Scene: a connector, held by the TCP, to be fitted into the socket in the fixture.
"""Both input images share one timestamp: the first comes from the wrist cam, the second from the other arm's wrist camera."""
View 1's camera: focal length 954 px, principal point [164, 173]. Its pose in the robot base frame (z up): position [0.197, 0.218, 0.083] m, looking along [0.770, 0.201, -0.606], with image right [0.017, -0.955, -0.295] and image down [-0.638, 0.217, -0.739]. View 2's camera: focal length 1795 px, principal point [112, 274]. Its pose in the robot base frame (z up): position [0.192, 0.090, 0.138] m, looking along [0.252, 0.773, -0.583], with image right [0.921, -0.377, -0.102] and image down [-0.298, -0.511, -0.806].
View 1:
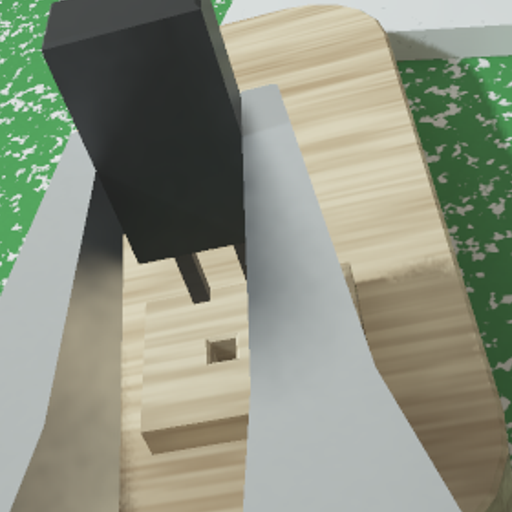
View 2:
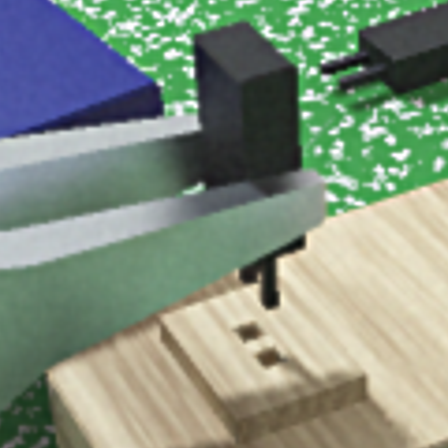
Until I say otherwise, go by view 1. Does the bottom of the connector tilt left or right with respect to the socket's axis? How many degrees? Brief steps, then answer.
Bottom at [230, 290]
20 mm back along its center line: [161, 111]
If it were straight, that would be at [161, 111]
The difference has a component of 0.0 px left
At about 13.47 px/mm, that's 0.0 / 13.47 = 0.0 mm
Its back end leans asin(0.0 / 20) = 0° that way
Answer: 0°
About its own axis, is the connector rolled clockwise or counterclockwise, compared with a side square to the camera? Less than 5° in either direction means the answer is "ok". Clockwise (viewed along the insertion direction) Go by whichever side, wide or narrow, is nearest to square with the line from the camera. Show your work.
Across its bottom, its midline runs from [193, 297] to [267, 283]
Square to the camera, that would run from [194, 304] to [265, 277]
So it's rolled about 13° clockwise
Answer: Clockwise
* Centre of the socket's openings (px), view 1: [249, 343]
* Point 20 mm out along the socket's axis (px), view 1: [187, 182]
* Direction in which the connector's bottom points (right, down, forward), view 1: [0.30, 0.74, 0.61]
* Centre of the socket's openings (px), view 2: [260, 344]
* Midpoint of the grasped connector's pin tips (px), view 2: [259, 292]
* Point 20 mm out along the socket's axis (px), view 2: [249, 190]
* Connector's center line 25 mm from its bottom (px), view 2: [245, 89]
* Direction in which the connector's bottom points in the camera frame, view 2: [0.10, 0.81, 0.58]
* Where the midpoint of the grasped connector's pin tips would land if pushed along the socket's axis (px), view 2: [263, 343]
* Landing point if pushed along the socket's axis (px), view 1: [249, 340]
